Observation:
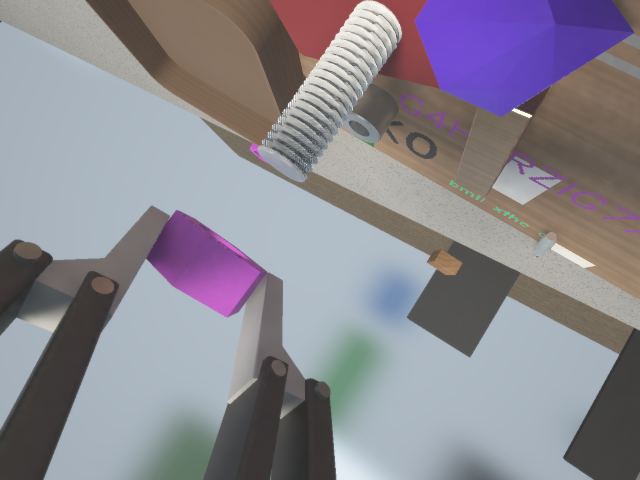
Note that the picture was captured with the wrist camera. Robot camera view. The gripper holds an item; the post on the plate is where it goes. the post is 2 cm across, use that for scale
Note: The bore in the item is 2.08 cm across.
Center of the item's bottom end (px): (225, 242)
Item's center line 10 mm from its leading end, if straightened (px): (207, 268)
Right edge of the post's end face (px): (301, 181)

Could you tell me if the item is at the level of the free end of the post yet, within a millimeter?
No

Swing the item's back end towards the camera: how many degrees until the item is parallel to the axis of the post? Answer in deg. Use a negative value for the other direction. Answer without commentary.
1.1
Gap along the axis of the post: 31.7 mm

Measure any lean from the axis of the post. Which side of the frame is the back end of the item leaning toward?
Left

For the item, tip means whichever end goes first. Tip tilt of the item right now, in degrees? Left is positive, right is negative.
-2.5°
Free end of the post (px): (280, 166)
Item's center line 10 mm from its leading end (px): (206, 267)
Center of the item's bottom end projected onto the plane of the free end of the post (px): (279, 164)
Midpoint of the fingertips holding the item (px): (211, 258)
